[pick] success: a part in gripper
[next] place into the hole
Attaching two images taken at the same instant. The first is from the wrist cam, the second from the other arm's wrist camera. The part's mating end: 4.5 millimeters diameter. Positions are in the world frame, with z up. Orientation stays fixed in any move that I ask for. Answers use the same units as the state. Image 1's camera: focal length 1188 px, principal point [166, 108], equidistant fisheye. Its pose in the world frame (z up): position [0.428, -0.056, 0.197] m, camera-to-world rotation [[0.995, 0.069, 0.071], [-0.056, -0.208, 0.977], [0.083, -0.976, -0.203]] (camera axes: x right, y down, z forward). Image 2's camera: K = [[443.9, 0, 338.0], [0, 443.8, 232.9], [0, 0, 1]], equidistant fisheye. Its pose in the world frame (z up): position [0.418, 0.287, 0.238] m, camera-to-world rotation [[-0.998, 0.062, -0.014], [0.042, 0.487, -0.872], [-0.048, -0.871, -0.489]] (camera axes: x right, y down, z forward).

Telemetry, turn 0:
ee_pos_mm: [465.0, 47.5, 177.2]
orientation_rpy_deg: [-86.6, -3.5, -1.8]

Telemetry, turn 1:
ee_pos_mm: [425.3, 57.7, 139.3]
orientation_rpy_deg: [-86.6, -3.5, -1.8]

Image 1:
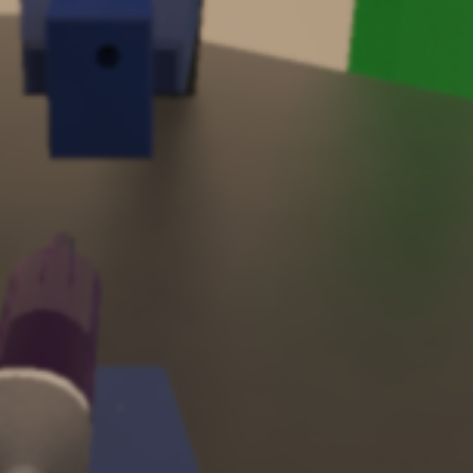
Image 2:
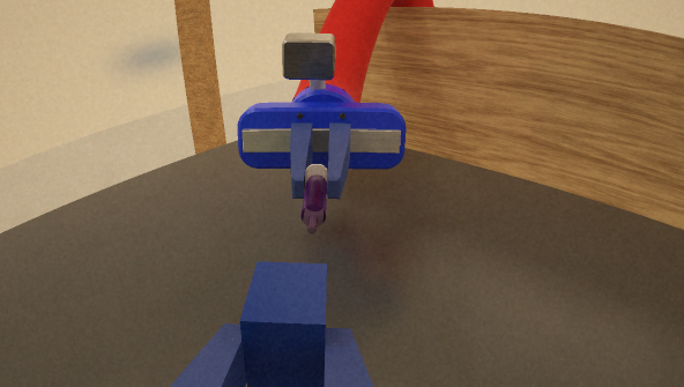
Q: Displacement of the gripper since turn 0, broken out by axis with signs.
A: [-39.7, 10.2, -37.9]
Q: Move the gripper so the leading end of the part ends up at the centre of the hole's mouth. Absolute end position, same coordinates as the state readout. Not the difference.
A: [431.2, 122.4, 156.4]
